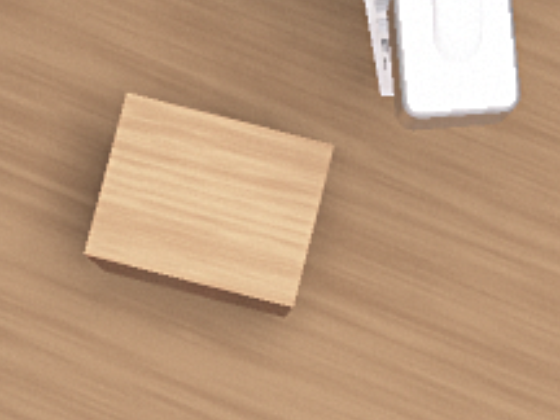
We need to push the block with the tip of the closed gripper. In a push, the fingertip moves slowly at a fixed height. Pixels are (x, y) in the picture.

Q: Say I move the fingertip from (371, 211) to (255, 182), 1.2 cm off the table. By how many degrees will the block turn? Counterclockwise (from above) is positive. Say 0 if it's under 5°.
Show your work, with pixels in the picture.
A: In the picture, it goes mostly left.
The center of mass is at (211, 213). Projected to the push's height, it's at (212, 222).
The push's line passes above the center of mass.
Pushing left, above the center of mass, turns it counterclockwise.
Answer: 30
